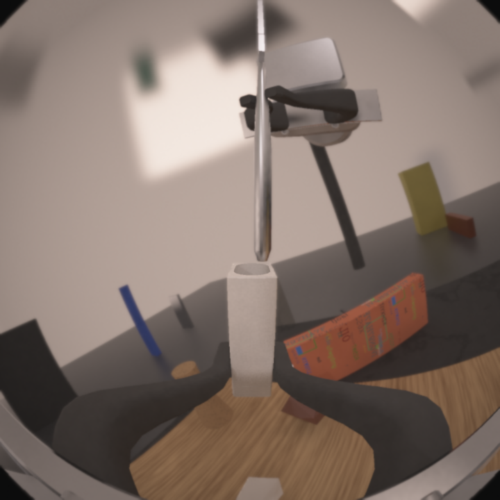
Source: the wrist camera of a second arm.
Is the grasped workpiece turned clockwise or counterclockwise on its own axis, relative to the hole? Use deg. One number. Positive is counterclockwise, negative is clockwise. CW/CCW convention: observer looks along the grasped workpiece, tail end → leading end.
-1
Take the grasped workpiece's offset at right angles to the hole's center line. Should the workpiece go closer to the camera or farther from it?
Closer
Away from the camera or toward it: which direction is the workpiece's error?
Away from the camera.
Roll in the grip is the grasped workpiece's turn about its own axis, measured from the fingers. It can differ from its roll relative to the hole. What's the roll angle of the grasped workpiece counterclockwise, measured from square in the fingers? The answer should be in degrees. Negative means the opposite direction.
30
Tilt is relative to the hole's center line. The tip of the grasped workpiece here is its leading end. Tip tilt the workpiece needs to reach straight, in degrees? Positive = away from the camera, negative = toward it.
-4°
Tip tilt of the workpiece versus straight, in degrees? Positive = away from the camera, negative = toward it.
+4°
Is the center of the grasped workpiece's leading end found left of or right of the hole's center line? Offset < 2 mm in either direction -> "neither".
right
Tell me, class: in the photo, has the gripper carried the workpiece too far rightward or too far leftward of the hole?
It has carried it too far rightward.
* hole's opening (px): (252, 268)
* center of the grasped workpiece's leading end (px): (262, 259)
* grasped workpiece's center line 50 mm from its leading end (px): (262, 117)
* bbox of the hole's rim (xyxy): [233, 263, 270, 275]
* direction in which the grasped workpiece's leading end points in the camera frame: [0.00, 0.98, 0.18]
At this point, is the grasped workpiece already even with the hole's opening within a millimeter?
yes
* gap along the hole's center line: 0.4 mm
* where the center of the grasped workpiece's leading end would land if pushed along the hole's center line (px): (262, 260)
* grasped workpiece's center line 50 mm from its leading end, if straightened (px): (261, 121)
